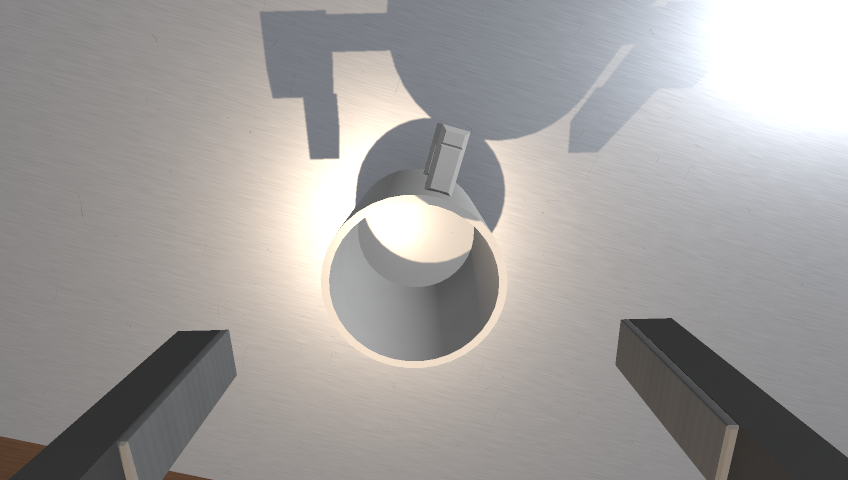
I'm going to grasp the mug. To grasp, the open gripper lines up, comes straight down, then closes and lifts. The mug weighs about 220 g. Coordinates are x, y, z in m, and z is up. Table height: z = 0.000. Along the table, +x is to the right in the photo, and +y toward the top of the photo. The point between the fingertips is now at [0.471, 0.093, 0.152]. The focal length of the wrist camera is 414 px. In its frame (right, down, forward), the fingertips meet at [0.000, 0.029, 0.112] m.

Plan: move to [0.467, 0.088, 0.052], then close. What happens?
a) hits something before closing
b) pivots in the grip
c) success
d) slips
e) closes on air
c

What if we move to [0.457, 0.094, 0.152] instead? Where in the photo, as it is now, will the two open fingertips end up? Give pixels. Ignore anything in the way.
[182, 350] and [566, 340]

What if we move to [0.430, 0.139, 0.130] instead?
[105, 174] and [464, 165]

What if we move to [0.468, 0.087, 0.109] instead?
[279, 305] and [557, 297]

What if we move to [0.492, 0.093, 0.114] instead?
[340, 295] and [629, 287]

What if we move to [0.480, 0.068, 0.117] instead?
[309, 360] and [591, 352]

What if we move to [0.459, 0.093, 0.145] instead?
[202, 339] and [565, 330]
